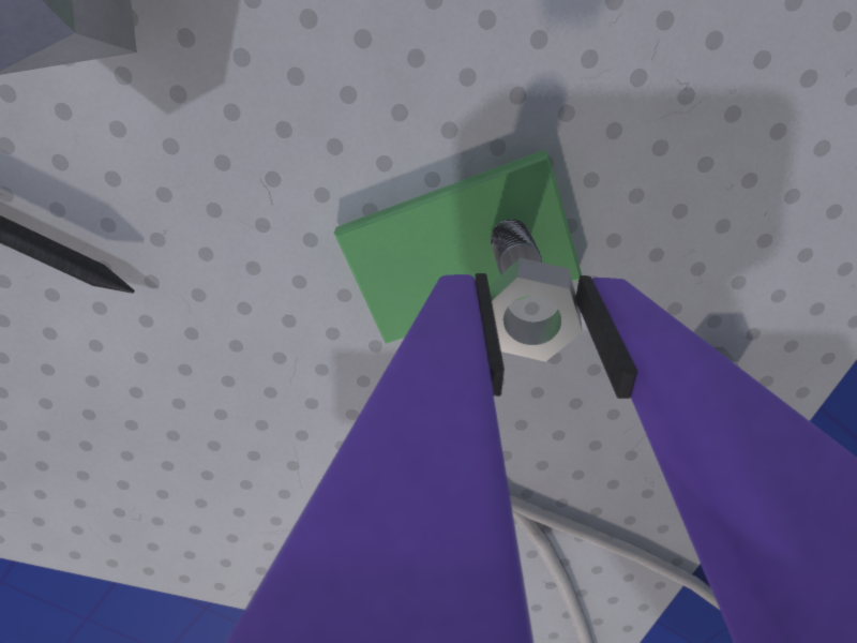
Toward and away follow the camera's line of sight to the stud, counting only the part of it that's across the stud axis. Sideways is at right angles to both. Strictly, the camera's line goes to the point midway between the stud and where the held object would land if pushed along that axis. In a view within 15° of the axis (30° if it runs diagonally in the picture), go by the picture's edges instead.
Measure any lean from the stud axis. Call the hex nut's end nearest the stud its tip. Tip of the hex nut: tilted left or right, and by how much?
Right by 11.0°
